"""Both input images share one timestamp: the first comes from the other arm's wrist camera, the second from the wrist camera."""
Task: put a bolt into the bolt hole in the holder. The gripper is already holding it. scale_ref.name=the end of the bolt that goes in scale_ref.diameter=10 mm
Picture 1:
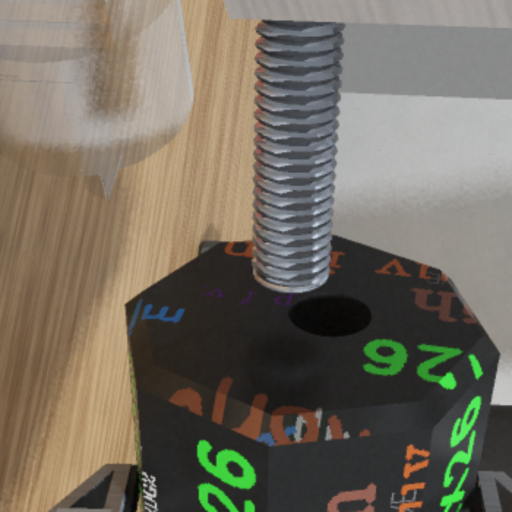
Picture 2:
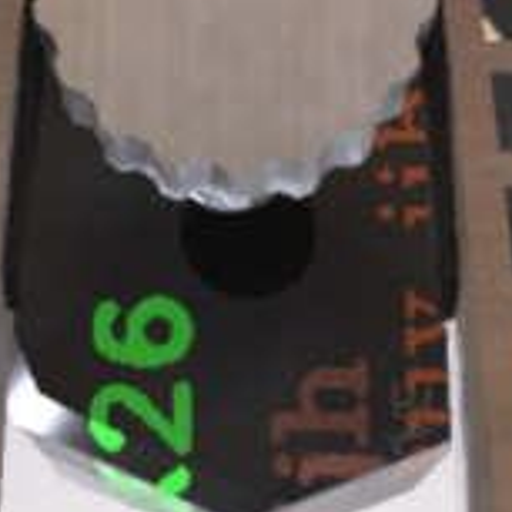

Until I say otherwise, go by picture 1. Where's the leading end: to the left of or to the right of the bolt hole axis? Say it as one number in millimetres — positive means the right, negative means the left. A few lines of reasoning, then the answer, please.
Leading end at (290,274), bolt hole at (329,313)
Gap along the axis ≈ 6.0 mm
Pushed straight in, it lands at (289,314)
Its miss has a component of 40.7 px to the left
Scale that way ≈ 7.65 px/mm
Offset = 40.7 / 7.65 = 5.3 mm
So: -5.3
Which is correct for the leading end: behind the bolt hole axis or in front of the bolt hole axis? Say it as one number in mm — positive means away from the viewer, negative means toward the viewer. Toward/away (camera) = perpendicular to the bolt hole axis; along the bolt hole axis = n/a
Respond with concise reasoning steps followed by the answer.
Leading end at (290,274), bolt hole at (329,313)
Gap along the axis ≈ 6.0 mm
Pushed straight in, it lands at (289,314)
Its miss has a component of 2.7 px toward the viewer
Scale that way ≈ 4.03 px/mm
Offset = 2.7 / 4.03 = 0.7 mm
So: -0.7
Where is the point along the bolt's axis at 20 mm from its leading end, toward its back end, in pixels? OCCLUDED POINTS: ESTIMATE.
(296,122)
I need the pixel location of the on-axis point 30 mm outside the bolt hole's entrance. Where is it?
(344,88)
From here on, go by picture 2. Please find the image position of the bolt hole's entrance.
(248,230)
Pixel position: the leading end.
(231,150)
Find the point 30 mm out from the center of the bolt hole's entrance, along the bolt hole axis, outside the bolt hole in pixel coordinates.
(252,149)
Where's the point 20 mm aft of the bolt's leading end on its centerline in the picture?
(232,89)
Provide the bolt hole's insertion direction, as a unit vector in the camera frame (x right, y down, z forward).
[0.04, 0.37, 0.93]
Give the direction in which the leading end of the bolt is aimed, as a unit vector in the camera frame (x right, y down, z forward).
[0.04, 0.37, 0.93]
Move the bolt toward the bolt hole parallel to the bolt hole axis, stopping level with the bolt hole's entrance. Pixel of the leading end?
(231,166)
